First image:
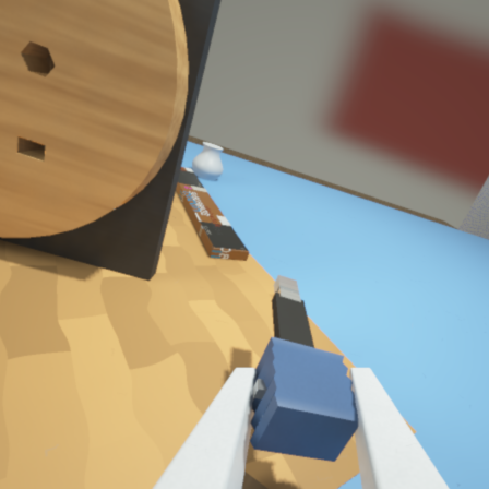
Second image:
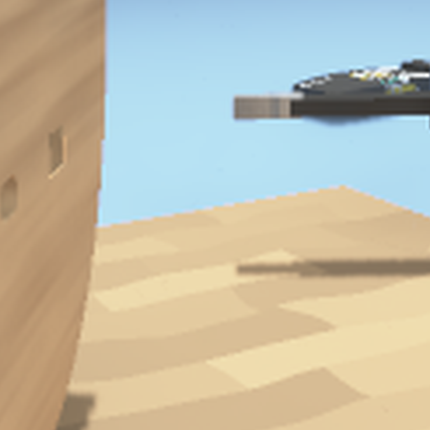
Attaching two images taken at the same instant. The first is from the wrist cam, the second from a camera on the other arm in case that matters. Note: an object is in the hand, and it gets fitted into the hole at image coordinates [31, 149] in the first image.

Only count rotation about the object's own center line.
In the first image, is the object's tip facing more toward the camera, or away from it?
away
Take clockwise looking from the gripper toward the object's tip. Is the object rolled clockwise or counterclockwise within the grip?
clockwise
